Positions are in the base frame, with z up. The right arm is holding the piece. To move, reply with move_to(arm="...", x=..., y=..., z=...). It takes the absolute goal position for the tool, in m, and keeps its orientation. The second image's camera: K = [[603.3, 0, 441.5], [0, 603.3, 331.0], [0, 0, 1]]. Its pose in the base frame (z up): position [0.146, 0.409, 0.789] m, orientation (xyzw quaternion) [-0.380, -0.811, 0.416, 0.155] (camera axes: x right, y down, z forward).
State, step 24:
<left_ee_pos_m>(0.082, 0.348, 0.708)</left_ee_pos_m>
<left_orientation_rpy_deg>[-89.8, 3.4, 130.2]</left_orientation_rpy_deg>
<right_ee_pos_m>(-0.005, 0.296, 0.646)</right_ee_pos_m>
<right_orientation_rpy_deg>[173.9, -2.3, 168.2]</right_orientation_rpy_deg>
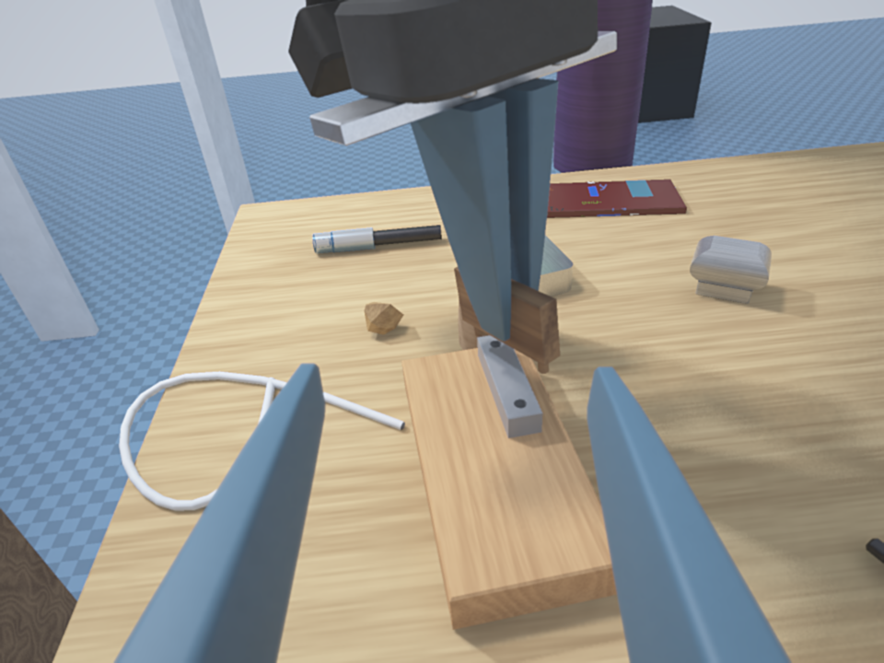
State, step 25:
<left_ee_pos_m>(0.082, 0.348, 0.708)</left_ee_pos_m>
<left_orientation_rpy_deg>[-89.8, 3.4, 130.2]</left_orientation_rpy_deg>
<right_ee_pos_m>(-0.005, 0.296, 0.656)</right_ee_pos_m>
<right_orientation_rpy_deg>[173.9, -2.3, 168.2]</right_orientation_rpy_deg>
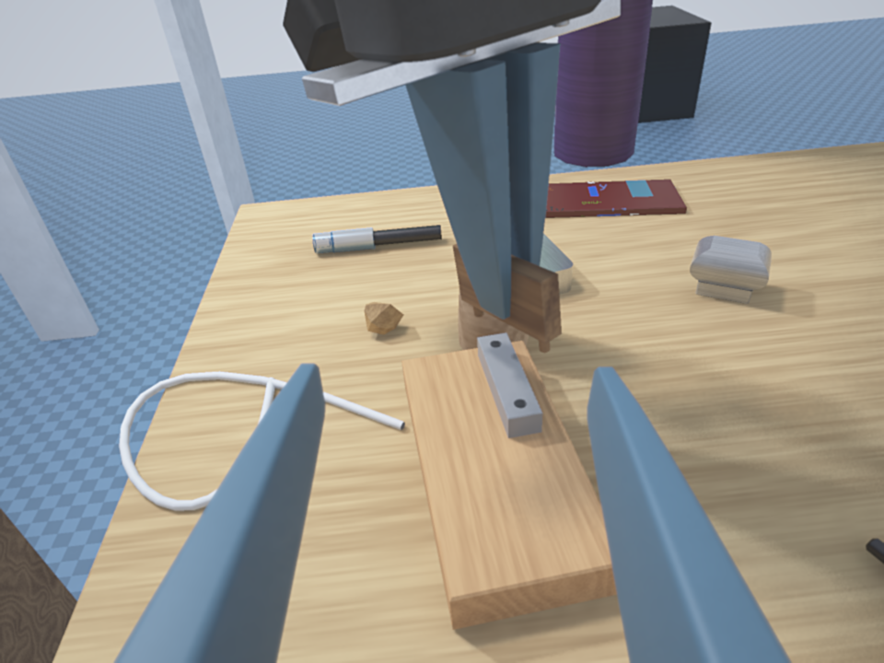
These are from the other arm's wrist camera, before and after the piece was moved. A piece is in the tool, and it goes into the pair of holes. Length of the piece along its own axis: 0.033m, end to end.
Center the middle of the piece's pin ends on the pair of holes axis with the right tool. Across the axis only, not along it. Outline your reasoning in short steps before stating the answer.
Now at (-0.005, 0.296, 0.656)
Move by (0.003, 0.001, 0.000)
x: -0.005 + 0.003 = -0.002
y: 0.296 + 0.001 = 0.297
z: 0.656 + 0.000 = 0.656
Answer: move_to(arm="right", x=-0.002, y=0.297, z=0.656)

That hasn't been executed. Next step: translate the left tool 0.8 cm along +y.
move_to(arm="left", x=0.082, y=0.356, z=0.708)
